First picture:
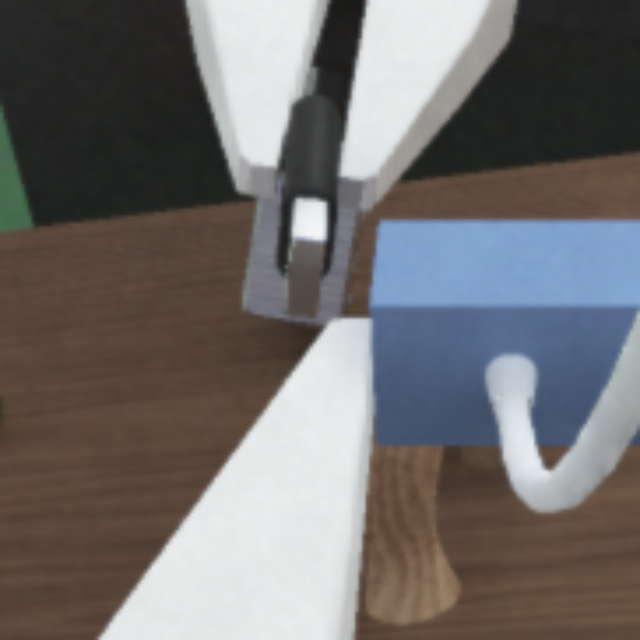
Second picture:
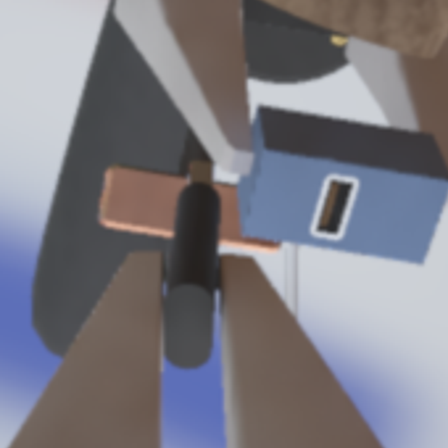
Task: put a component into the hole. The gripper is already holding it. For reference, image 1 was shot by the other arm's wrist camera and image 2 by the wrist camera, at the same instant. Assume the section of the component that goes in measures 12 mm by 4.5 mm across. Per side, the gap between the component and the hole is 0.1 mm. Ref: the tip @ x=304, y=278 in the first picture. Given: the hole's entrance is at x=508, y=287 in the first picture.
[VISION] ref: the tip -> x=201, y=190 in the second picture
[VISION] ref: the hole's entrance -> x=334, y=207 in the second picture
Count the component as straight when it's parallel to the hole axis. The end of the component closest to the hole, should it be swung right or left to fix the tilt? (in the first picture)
It should be swung left.

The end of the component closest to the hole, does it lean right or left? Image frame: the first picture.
It leans right.

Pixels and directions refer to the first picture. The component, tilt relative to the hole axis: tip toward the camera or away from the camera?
Toward

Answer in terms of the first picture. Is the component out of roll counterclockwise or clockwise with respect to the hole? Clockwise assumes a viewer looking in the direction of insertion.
Counterclockwise

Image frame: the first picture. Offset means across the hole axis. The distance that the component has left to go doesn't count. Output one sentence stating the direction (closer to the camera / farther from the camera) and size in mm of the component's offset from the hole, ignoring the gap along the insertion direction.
The component is 5 mm farther from the camera.

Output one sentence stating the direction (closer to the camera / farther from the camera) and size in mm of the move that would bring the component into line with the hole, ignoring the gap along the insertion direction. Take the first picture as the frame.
Move it 5 mm closer to the camera.
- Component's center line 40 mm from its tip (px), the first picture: x=310, y=157
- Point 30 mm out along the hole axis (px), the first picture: x=504, y=180
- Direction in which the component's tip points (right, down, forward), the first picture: [0.08, 0.48, -0.87]
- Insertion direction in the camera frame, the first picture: [0.00, 0.52, -0.85]
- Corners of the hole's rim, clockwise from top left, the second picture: x=330, y=178, x=354, y=182, x=338, y=235, x=314, y=231
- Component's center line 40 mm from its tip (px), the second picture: x=190, y=302
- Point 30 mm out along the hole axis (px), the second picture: x=356, y=295
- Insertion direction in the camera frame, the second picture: [0.04, -0.49, 0.87]
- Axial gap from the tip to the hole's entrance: 6 mm
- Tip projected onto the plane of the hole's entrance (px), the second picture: x=200, y=174
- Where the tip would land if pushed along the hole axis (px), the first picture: x=299, y=303

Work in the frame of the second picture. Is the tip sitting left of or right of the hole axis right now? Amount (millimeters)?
Left, 24 mm
